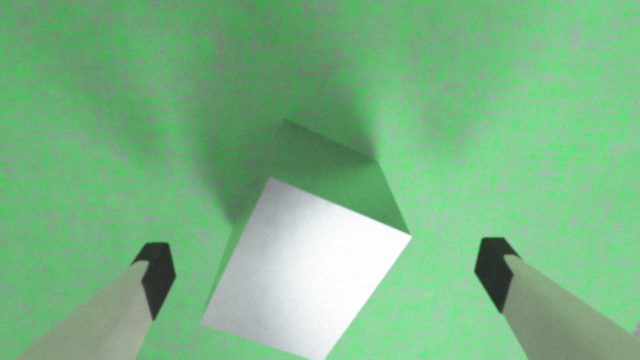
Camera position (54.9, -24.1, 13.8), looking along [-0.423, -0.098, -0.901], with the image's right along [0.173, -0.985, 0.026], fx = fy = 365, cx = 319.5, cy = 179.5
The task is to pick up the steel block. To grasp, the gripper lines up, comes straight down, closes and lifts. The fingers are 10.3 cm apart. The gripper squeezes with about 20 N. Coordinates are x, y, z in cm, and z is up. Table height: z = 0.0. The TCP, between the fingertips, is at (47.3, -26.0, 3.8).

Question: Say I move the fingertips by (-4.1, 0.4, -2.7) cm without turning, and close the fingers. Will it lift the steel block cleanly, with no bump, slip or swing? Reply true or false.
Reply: false

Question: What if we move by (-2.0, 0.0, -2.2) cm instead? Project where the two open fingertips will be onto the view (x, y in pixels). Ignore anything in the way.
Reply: (191, 264) and (438, 260)

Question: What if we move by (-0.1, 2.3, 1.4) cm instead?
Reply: (76, 283) and (422, 277)

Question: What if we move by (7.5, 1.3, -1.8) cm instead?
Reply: (148, 10) and (498, 10)
